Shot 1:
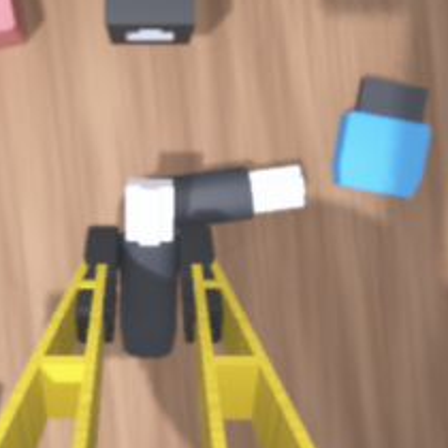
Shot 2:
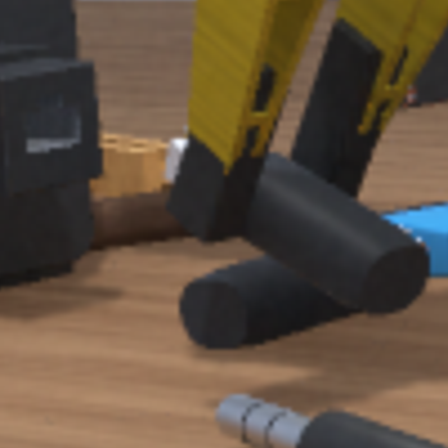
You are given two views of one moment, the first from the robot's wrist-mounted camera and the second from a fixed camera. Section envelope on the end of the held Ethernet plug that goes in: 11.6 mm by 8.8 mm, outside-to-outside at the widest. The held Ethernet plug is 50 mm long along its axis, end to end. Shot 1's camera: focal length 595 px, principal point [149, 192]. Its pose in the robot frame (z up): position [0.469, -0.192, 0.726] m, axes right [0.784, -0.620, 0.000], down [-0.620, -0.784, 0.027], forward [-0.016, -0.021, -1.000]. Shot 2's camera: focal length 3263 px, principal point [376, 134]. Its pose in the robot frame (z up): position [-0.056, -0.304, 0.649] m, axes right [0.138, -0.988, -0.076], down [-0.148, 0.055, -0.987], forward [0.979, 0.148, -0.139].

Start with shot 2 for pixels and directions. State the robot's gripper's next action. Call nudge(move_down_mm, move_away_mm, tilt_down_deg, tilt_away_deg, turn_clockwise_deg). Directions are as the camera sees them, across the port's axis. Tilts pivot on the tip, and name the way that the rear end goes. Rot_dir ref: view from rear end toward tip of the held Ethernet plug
nudge(-2.3, -0.5, -20, -4, 0)
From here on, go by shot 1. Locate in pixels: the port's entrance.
[150, 35]
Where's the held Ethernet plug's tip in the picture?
[150, 182]
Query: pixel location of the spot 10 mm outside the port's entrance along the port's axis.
[150, 75]
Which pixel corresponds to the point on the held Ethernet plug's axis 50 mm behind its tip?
[148, 344]
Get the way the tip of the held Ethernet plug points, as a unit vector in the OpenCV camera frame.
[0.01, -0.93, -0.37]
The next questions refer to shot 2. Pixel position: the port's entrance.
[53, 128]
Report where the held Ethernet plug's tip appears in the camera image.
[192, 153]
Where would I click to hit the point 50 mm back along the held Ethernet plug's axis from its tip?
[394, 279]
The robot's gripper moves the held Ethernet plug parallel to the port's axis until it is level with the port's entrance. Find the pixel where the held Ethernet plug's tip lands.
[54, 141]
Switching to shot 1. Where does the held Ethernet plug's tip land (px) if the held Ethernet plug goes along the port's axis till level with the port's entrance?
[150, 38]
